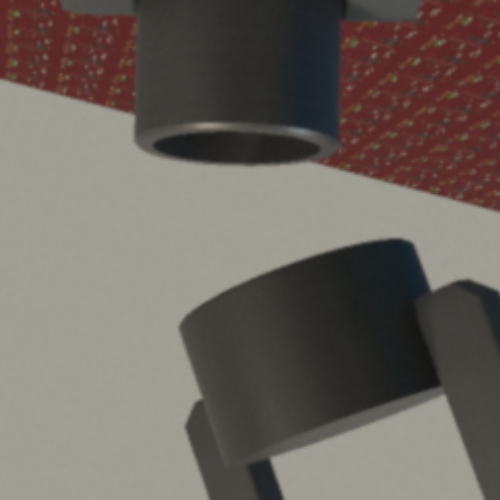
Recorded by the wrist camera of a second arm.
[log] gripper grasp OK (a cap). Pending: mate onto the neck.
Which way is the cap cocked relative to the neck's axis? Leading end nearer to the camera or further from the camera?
Further
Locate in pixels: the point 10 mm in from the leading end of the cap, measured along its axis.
(330, 383)
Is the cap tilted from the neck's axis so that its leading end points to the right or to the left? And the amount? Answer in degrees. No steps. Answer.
Left, 20°
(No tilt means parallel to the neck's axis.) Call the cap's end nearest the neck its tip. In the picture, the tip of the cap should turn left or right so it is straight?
right
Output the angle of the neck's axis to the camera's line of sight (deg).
79°
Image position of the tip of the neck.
(236, 148)
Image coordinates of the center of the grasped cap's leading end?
(295, 286)
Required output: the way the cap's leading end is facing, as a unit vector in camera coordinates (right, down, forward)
[-0.33, -0.93, 0.14]
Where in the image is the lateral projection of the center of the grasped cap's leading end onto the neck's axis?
(233, 282)
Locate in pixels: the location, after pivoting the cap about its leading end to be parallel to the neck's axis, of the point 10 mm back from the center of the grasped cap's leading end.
(293, 389)
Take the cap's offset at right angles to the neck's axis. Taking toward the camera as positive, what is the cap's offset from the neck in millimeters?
-4 mm
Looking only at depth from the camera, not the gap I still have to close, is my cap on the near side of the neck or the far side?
It's on the far side.
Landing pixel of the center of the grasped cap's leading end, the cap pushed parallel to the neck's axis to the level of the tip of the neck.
(298, 157)
